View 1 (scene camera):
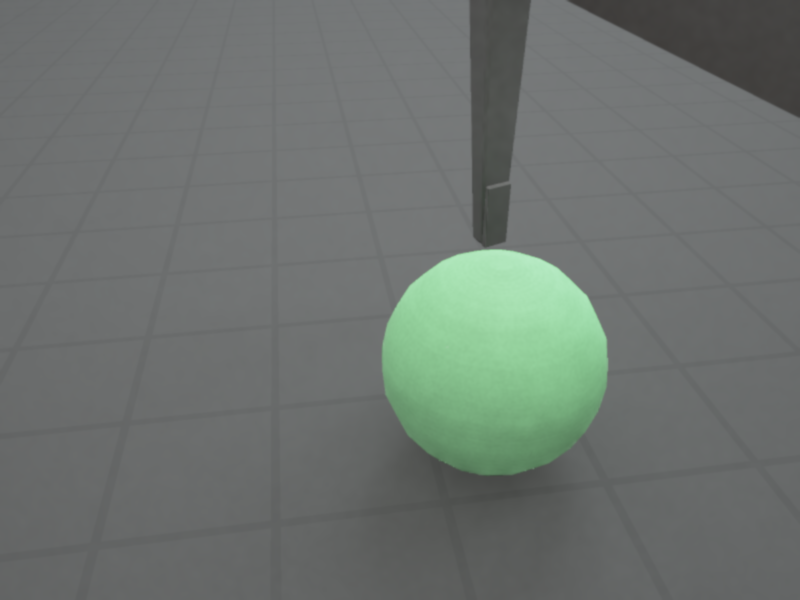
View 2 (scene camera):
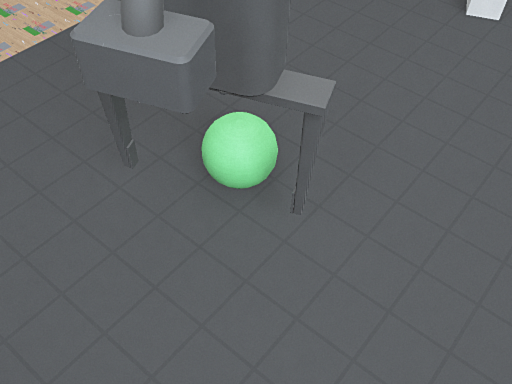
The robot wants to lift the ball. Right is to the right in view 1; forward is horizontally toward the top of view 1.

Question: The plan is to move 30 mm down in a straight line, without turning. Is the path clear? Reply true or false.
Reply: false
